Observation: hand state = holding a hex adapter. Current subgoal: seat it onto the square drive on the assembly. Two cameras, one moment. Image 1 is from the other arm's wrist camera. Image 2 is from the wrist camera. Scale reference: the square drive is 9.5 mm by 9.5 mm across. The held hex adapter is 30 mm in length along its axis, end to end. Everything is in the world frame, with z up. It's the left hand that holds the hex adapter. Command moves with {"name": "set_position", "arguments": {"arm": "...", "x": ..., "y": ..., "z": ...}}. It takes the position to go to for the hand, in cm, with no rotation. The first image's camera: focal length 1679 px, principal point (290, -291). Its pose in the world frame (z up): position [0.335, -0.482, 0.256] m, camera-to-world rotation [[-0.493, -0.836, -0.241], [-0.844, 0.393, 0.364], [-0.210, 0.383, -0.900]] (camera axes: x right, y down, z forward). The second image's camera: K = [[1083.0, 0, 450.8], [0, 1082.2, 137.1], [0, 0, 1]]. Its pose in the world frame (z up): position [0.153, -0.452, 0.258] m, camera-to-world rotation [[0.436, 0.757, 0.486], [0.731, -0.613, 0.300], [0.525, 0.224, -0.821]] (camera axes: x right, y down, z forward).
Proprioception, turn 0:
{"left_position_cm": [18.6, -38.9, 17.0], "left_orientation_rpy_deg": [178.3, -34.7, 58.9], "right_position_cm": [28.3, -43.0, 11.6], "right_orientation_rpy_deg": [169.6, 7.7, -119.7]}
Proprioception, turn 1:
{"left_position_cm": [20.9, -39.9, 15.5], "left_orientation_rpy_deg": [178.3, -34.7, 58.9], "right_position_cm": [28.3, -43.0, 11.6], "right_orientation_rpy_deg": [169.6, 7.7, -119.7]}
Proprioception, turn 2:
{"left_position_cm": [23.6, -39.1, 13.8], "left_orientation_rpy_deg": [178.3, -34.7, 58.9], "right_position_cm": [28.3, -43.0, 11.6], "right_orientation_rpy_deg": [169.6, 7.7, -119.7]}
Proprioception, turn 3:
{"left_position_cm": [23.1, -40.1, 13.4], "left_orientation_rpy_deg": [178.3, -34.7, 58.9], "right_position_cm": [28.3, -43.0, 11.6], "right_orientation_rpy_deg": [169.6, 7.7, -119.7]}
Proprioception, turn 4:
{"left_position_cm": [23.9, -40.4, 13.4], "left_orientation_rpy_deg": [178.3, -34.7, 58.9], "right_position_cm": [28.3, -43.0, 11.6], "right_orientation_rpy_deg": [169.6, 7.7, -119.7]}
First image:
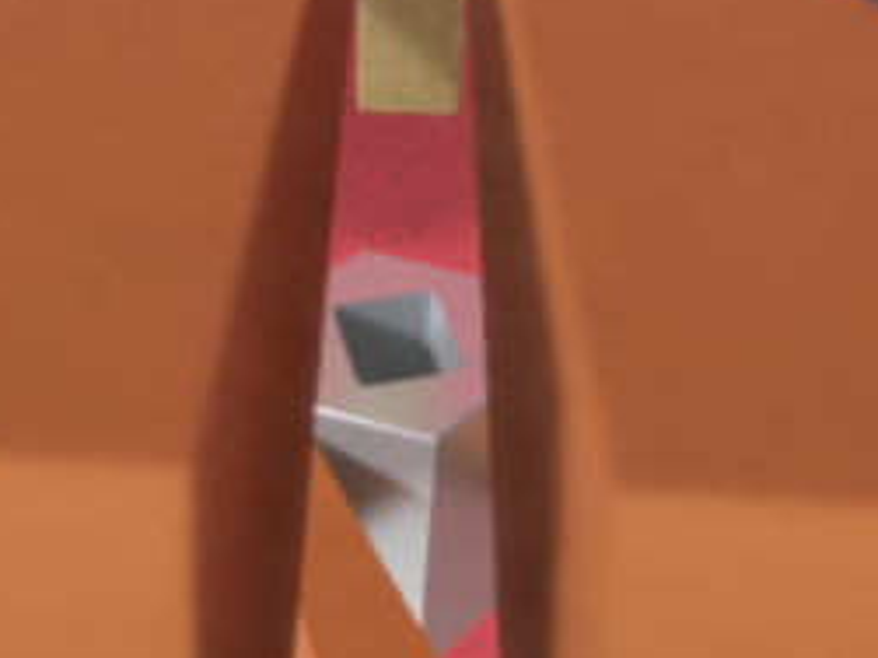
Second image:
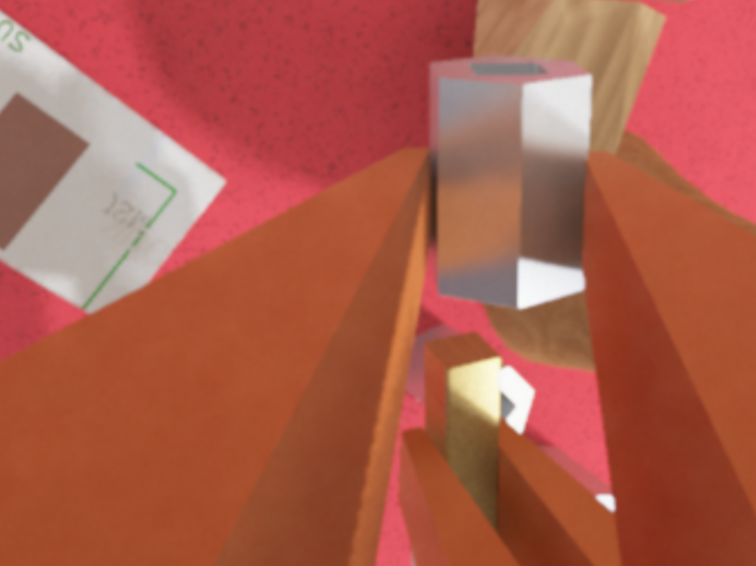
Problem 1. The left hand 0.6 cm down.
{"name": "set_position", "arguments": {"arm": "left", "x": 23.9, "y": -40.4, "z": 12.8}}

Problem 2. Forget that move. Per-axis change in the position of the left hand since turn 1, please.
[3.0, -0.5, -2.1]

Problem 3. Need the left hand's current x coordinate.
23.9 cm

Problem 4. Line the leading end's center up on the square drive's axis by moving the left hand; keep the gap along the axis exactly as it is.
{"name": "set_position", "arguments": {"arm": "left", "x": 23.9, "y": -40.3, "z": 12.1}}
